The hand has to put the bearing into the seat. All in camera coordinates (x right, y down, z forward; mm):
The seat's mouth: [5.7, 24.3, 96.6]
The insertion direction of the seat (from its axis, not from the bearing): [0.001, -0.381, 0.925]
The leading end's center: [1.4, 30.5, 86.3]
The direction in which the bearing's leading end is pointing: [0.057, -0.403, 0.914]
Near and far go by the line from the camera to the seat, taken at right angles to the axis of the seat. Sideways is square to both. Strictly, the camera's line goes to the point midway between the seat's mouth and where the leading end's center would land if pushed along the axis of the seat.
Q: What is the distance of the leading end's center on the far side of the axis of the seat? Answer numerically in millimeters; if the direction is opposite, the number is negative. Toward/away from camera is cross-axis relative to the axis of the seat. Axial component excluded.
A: 2
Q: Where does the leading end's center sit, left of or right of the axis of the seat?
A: left
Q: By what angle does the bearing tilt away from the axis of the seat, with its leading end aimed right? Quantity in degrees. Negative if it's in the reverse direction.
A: 3.3
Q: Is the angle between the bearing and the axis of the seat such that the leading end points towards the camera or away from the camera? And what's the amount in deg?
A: 1.2° towards
